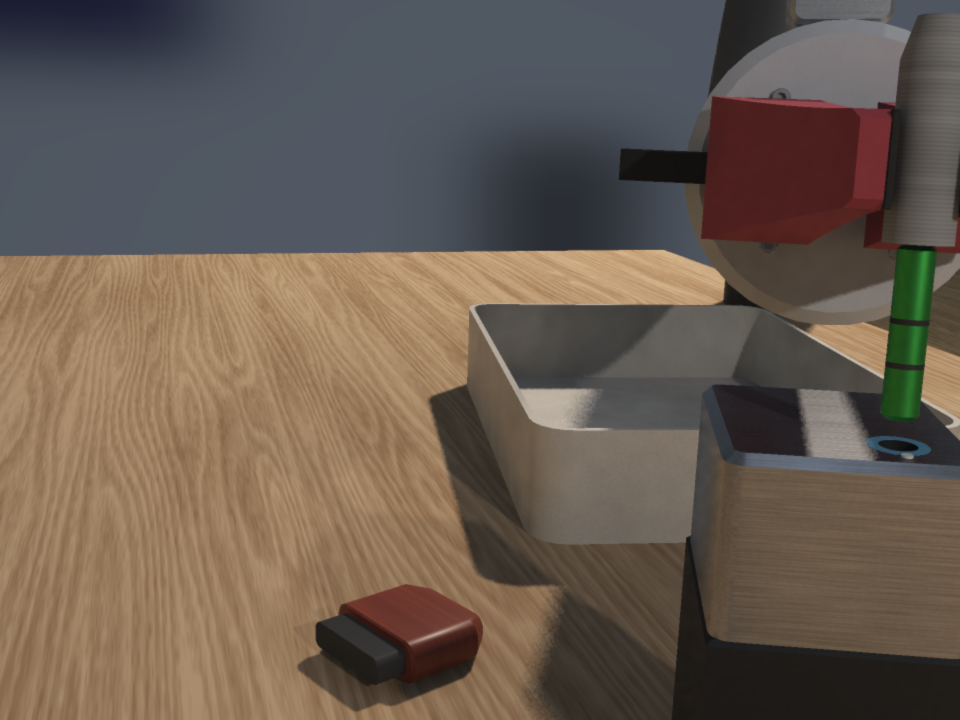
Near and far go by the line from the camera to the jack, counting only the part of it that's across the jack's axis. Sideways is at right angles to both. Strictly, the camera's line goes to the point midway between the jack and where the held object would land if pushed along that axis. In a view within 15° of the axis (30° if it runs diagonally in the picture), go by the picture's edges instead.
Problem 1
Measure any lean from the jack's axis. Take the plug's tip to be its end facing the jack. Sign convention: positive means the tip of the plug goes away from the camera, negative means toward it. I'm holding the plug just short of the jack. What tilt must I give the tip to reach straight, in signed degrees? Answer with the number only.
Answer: 5.2

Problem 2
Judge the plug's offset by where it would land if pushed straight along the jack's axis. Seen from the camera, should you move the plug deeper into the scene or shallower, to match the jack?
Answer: Deeper
